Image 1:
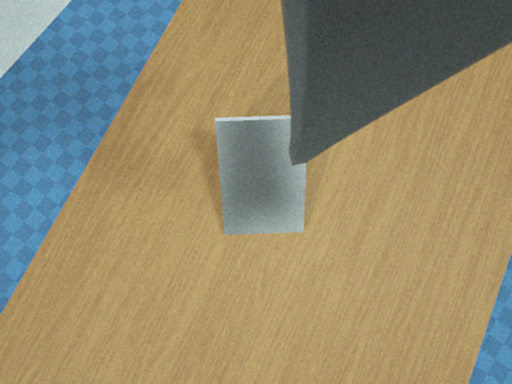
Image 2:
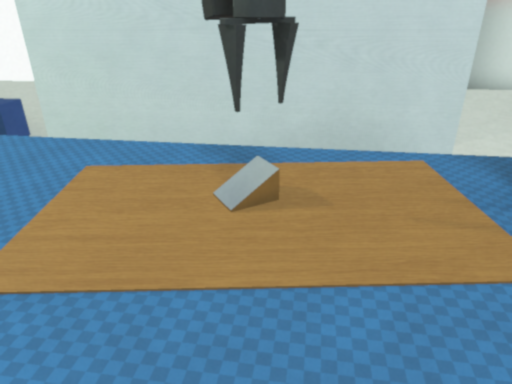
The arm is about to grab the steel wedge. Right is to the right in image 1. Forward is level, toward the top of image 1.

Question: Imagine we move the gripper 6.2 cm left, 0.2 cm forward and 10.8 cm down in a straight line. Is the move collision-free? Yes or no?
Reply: Yes
